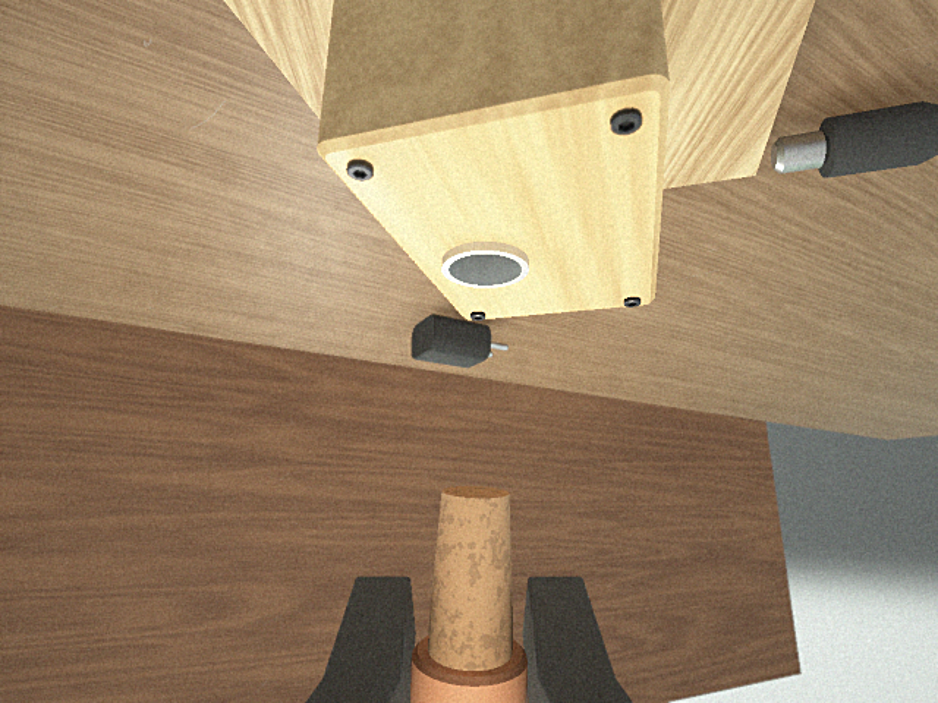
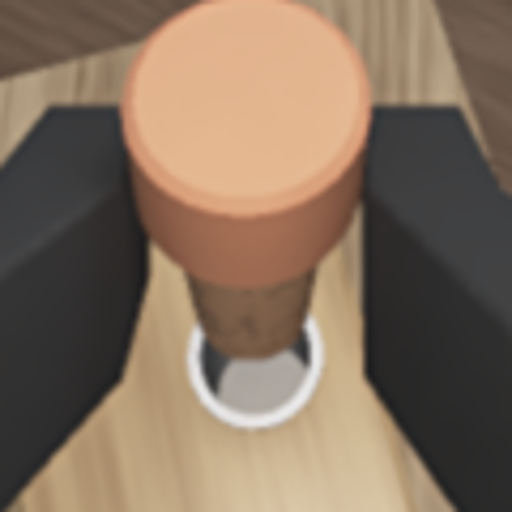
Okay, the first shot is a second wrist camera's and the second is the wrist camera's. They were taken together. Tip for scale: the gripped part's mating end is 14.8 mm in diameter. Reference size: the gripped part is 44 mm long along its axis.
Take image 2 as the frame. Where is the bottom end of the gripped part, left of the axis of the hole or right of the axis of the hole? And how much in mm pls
1.5 mm right

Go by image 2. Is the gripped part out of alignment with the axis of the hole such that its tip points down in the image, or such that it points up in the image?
Down

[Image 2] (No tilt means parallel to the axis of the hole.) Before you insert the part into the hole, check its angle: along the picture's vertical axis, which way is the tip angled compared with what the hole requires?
Down

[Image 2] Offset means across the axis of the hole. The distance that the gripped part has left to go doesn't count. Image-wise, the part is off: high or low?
Low

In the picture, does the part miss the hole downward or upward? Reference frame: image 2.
It misses downward in the picture.

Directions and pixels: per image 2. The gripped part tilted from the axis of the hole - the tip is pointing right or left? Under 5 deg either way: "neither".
neither

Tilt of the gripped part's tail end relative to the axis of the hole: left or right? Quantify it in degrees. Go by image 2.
1 deg right
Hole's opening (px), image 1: x=485, y=270
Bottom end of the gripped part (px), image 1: x=475, y=491
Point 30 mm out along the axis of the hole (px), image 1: x=484, y=413
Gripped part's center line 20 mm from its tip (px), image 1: x=471, y=605
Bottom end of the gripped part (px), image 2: x=252, y=303
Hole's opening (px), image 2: x=255, y=354
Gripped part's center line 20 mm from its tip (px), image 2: x=250, y=218
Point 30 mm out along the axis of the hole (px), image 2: x=245, y=314
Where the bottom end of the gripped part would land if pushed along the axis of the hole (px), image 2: x=266, y=365
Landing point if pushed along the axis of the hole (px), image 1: x=478, y=267
